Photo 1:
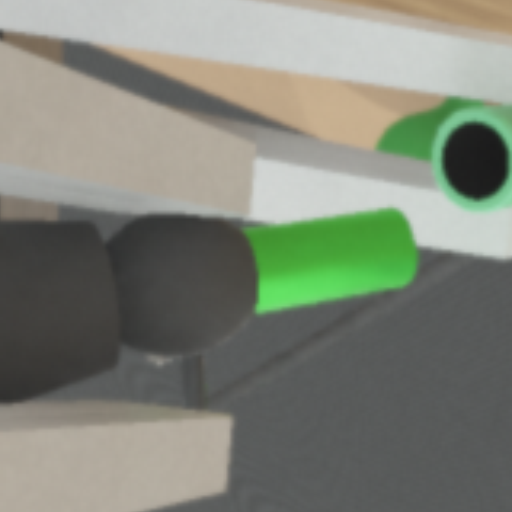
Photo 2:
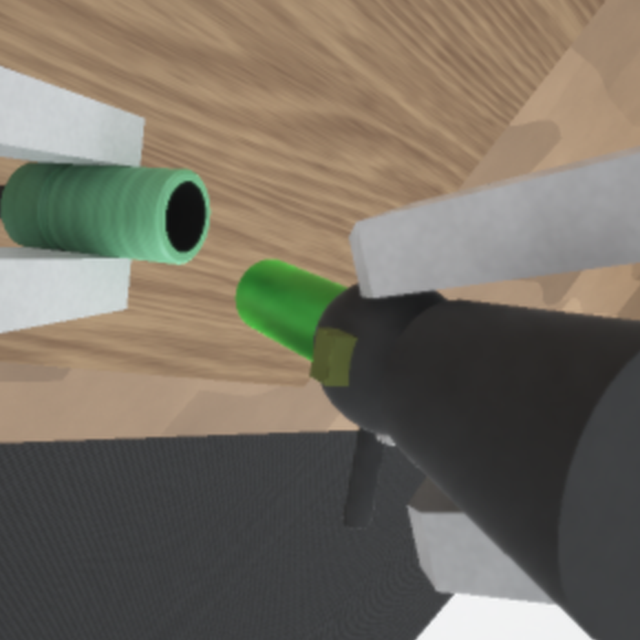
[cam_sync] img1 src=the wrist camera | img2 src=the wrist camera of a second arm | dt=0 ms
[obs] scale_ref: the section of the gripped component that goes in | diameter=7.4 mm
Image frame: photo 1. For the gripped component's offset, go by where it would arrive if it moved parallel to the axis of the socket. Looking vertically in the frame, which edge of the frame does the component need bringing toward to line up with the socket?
The top edge
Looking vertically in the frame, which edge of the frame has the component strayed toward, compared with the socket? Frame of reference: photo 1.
The bottom edge
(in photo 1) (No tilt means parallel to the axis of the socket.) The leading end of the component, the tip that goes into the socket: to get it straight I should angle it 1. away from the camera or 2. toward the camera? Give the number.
1
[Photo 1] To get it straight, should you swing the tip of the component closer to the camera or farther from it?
farther
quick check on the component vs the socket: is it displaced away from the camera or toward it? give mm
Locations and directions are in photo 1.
away from the camera, 3 mm
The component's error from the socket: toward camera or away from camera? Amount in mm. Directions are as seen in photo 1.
Away from camera, 3 mm.
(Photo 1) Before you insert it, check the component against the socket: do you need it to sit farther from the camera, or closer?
Closer
